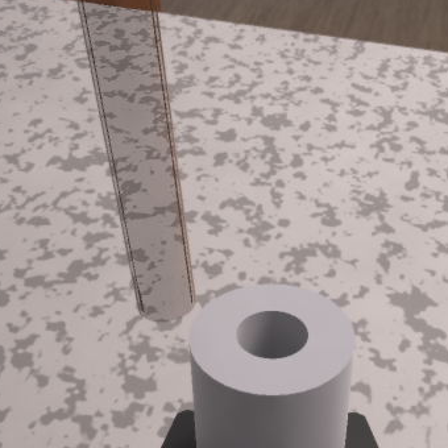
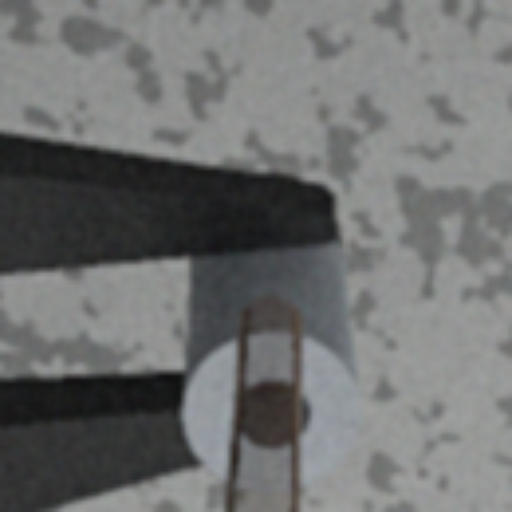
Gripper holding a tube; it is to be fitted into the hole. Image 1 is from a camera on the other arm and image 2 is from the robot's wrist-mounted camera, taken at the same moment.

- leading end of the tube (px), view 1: x=166, y=302
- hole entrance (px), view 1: x=272, y=333
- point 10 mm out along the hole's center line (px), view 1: x=273, y=248
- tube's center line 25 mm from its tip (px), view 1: x=124, y=46
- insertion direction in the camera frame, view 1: [-0.01, 0.85, 0.53]
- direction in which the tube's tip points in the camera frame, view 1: [0.04, 0.83, 0.55]
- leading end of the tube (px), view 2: x=270, y=326
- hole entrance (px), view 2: x=272, y=414
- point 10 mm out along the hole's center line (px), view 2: x=274, y=468
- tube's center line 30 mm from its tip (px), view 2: x=263, y=484
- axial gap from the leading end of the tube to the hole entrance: 3 mm
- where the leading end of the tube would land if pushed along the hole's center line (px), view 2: x=270, y=310
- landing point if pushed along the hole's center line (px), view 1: x=169, y=327

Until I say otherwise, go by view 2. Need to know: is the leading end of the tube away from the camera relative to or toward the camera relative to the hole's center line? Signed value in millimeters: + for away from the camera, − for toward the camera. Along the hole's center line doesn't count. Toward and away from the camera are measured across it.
-10

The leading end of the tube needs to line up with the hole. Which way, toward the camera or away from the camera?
away

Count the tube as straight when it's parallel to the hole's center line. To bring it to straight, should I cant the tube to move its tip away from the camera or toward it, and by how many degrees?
Tip toward the camera, 3°

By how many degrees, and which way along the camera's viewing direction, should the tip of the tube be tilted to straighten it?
3° toward the camera

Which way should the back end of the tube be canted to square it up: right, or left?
It should be canted right.

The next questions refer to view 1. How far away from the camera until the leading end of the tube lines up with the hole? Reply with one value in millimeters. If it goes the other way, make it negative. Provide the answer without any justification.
-2

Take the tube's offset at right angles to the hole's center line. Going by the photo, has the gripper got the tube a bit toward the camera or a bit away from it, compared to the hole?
A bit away from the camera, 2 mm.

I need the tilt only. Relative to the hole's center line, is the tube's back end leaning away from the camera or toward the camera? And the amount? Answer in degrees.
toward, 1°

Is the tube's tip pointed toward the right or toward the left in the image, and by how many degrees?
Toward the right, 3°
